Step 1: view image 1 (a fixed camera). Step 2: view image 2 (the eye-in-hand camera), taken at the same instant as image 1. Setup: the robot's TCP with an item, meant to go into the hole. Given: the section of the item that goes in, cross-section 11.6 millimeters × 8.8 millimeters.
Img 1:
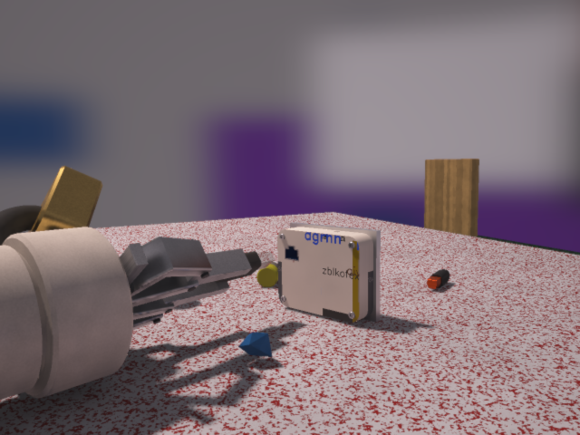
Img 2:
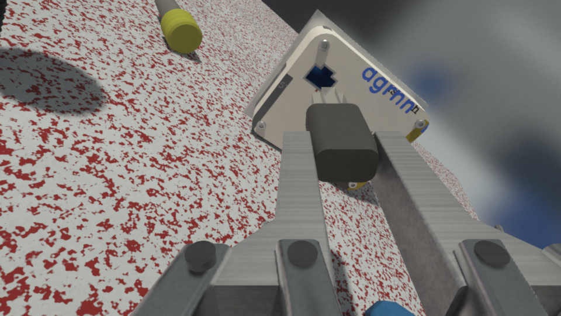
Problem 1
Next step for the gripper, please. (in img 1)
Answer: Roll the item 36° clockwise, as seen from its back end. Then push it straight in.
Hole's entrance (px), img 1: (291, 254)
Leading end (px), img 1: (268, 259)
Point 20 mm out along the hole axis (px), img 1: (272, 258)
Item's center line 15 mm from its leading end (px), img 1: (252, 263)
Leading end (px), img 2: (326, 100)
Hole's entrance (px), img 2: (320, 79)
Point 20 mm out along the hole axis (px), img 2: (325, 97)
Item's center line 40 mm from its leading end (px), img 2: (344, 160)
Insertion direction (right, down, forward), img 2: [0.01, -0.55, 0.83]
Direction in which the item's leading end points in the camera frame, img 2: [0.01, -0.55, 0.83]
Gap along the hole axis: 23.8 mm
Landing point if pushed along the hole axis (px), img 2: (320, 79)
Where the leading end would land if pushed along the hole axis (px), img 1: (291, 254)
